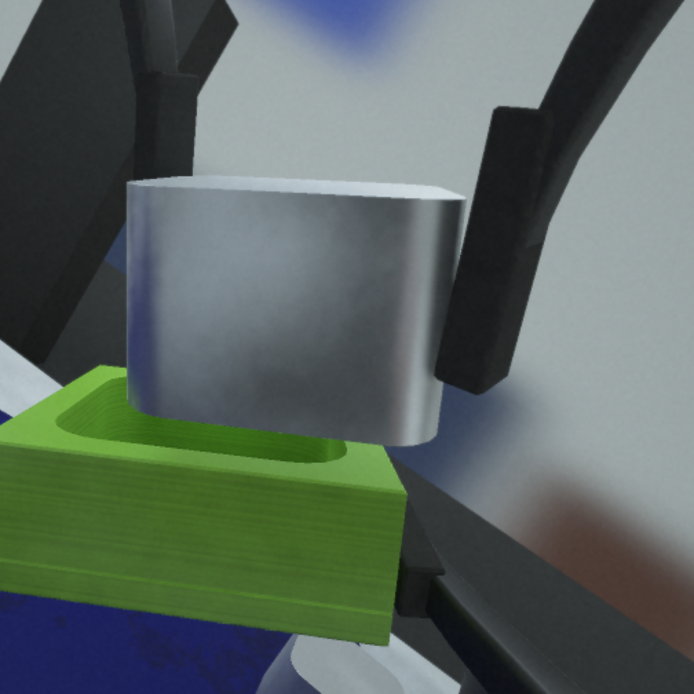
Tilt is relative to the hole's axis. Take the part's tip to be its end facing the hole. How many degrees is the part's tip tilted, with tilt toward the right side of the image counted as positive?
2°

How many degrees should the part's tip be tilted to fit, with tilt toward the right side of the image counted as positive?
-2°

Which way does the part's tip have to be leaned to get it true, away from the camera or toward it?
Toward

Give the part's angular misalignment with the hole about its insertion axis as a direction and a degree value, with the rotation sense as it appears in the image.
clockwise 6 deg

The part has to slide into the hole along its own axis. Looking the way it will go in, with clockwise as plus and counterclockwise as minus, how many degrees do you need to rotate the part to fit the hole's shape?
-6°

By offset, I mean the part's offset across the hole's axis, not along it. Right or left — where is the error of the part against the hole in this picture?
Right

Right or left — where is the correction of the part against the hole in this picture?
Left

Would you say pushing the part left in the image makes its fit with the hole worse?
No

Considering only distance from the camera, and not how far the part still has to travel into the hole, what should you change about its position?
Move it farther from the camera

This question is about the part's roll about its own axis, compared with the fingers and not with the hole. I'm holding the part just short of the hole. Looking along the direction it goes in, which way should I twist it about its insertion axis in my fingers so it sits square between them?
Clockwise

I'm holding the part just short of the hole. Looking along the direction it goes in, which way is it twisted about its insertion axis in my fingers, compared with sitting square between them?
Counterclockwise

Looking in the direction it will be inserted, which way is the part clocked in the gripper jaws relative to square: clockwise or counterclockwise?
Counterclockwise
